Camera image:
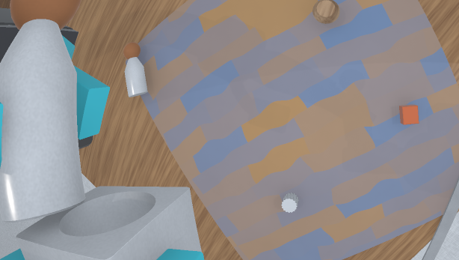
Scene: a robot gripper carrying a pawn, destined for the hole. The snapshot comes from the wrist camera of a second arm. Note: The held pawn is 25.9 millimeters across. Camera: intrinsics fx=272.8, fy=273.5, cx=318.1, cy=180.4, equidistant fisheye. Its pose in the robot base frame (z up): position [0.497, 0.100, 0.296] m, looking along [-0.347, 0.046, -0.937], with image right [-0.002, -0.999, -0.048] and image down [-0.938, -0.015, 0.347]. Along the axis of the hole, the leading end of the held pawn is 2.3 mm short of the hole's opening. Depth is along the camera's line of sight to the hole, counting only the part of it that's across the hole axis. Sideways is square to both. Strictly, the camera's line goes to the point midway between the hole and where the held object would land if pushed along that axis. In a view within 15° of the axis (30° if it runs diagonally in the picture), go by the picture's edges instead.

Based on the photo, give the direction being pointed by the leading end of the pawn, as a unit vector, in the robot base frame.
[-0.98, -0.07, 0.18]

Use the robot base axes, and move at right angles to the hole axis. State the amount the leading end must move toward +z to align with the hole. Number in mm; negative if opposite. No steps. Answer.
-8

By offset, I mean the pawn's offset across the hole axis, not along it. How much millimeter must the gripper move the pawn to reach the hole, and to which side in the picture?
17 mm to the right

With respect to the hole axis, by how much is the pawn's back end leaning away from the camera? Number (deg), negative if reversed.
+8

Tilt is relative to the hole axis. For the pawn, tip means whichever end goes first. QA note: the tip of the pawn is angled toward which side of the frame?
Left

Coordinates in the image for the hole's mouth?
(106, 210)

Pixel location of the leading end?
(43, 209)

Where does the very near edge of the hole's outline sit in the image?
(119, 228)

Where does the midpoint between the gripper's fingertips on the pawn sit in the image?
(46, 124)

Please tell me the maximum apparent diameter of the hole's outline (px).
100 px

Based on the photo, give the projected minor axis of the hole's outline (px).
36 px

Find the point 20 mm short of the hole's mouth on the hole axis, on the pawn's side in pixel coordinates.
(90, 127)

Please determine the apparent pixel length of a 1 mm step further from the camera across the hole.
1.4

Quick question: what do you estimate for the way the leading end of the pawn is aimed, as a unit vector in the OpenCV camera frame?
[0.06, 0.98, 0.17]

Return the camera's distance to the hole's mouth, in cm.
7.3 cm

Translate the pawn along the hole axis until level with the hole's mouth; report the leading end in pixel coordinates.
(46, 217)
